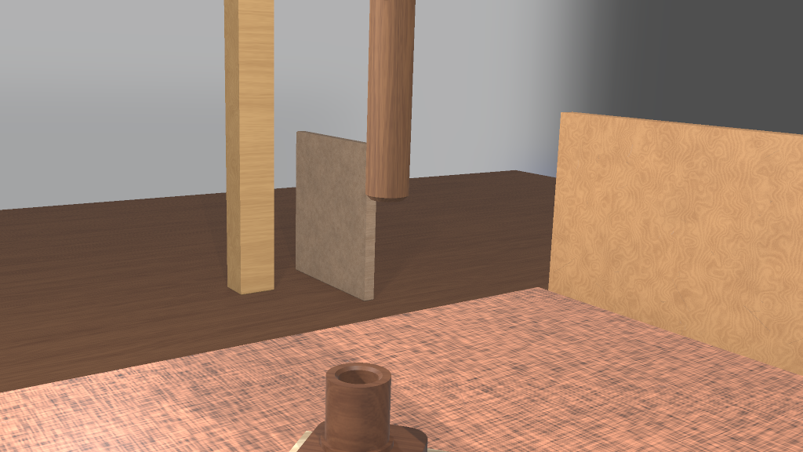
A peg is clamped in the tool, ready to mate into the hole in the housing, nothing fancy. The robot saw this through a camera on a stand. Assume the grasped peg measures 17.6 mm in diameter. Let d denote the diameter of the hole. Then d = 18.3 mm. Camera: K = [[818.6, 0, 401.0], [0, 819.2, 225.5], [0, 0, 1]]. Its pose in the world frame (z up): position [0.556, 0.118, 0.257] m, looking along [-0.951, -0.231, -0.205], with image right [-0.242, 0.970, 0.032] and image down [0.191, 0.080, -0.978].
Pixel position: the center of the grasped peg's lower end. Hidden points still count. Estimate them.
(387, 199)
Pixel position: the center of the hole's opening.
(358, 374)
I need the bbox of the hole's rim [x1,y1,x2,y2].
[338, 366, 379, 382]
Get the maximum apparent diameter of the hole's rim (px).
41 px
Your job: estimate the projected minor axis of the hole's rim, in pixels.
16 px
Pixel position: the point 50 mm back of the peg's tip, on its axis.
(390, 73)
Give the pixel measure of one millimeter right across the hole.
2.3
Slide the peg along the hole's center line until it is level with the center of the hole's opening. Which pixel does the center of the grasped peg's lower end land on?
(381, 390)
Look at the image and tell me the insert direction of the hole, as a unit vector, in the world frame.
[0.00, 0.00, -1.00]
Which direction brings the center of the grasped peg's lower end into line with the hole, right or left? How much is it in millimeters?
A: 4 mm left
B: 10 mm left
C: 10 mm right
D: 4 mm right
B
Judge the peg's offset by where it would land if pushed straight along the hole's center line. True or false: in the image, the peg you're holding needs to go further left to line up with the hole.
True
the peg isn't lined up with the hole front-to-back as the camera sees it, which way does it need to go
back, away from the camera
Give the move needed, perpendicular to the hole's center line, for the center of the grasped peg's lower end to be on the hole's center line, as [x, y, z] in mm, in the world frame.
[-13.5, -14.2, 0.0]
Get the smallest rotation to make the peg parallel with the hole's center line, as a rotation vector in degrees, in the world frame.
[0, 0, 0]
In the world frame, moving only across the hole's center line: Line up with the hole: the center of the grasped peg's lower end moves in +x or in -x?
-x
